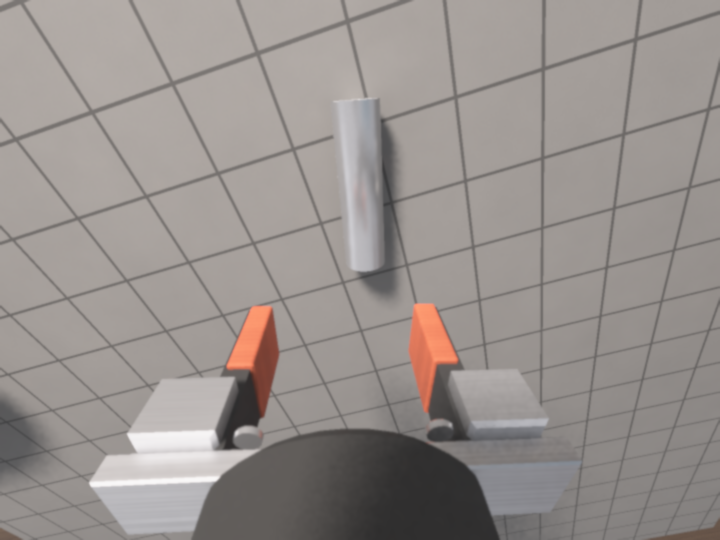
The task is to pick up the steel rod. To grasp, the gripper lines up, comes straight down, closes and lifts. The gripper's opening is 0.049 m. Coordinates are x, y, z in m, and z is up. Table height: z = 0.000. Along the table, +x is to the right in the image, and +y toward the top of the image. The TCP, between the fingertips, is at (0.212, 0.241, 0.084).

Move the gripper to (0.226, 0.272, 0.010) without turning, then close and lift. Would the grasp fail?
No.
